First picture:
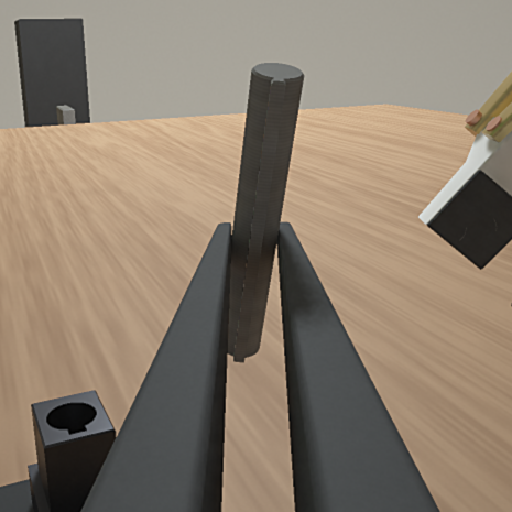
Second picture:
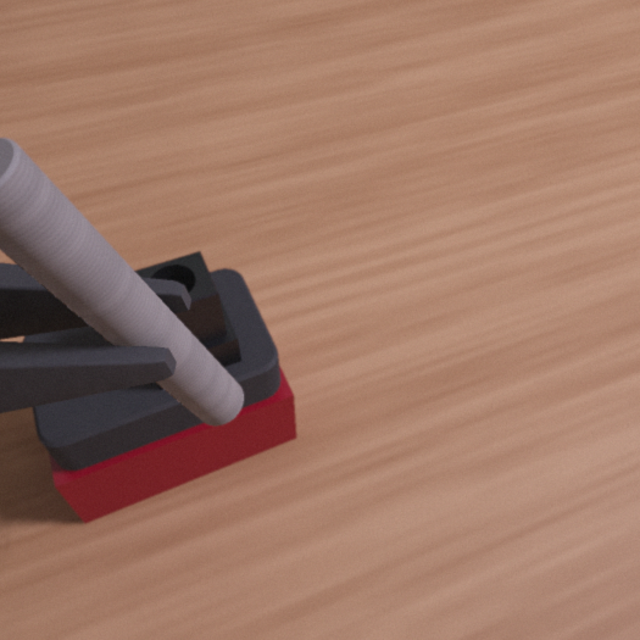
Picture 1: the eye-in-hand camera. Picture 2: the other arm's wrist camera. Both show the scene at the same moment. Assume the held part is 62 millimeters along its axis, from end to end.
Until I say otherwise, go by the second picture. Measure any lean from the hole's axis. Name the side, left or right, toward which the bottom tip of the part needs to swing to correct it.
left
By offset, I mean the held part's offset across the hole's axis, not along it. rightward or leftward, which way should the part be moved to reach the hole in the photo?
leftward
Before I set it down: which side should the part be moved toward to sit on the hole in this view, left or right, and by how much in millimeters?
Left, 3.0 millimeters
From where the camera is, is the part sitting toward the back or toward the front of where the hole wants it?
front
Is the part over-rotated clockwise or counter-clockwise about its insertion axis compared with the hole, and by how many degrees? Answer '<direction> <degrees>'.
clockwise 27
